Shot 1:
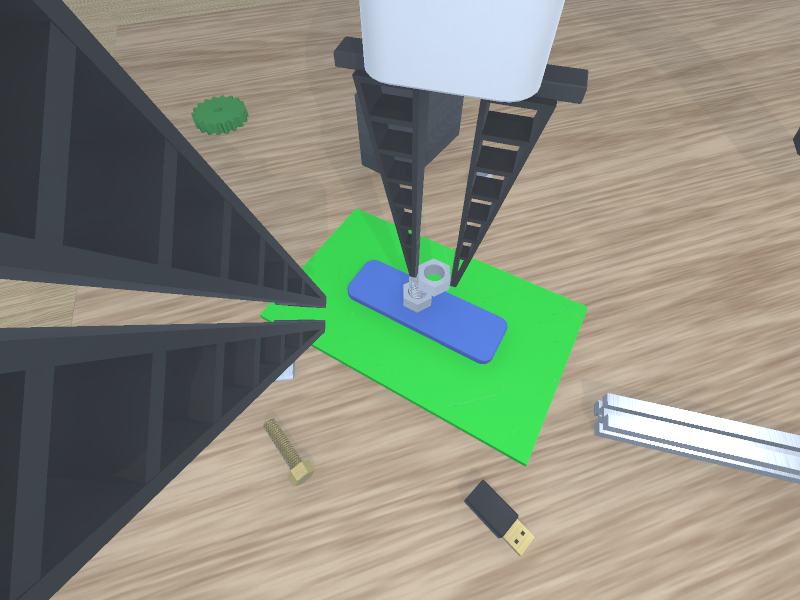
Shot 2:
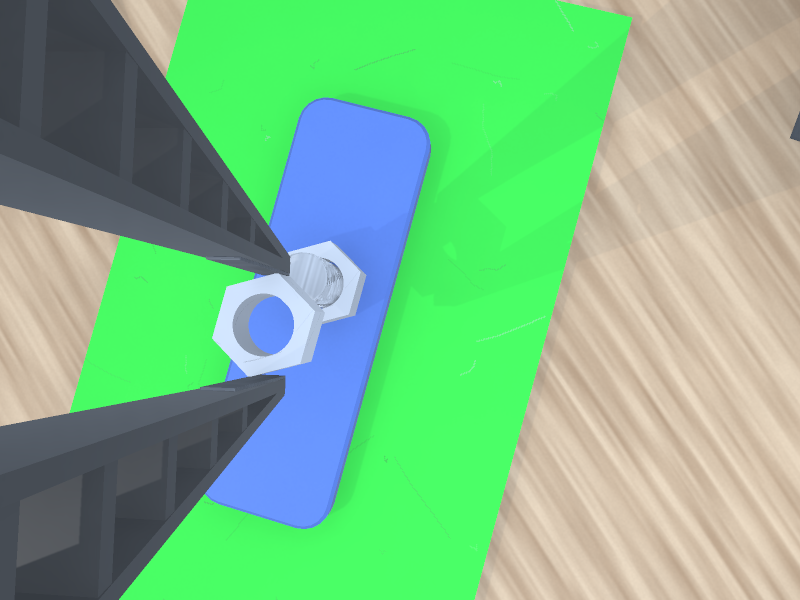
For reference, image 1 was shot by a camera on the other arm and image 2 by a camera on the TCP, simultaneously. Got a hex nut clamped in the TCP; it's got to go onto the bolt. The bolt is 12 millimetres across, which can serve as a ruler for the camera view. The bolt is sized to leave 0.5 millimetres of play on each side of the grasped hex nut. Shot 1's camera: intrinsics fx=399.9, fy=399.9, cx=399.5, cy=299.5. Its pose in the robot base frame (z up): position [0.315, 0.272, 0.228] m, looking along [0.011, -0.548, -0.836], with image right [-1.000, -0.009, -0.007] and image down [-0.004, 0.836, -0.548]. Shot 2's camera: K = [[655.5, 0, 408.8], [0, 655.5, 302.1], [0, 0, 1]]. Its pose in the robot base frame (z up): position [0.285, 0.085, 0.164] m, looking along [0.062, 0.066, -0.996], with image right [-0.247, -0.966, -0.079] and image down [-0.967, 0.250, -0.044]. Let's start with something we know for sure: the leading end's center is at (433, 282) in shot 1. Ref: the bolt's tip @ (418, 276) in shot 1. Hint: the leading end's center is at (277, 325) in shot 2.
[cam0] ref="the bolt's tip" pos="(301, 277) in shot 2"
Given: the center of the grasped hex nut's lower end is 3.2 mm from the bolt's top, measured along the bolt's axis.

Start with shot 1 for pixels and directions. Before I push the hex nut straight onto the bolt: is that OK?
Not yet. Move the hex nut 9.9 mm left and 6.3 mm to the far side. Then push it straight on.
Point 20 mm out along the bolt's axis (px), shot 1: (419, 256)
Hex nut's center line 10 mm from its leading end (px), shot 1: (434, 272)
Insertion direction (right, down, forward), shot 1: [0.01, 0.55, 0.84]
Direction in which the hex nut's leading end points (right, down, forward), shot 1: [0.01, 0.55, 0.84]
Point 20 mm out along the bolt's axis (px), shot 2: (276, 269)
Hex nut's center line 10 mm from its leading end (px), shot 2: (263, 324)
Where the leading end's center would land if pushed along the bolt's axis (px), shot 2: (281, 325)
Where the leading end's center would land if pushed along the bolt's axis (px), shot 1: (432, 285)
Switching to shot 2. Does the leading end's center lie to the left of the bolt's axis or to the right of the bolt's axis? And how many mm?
4.7 mm left
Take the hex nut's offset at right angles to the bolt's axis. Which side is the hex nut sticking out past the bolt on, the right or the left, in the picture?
left
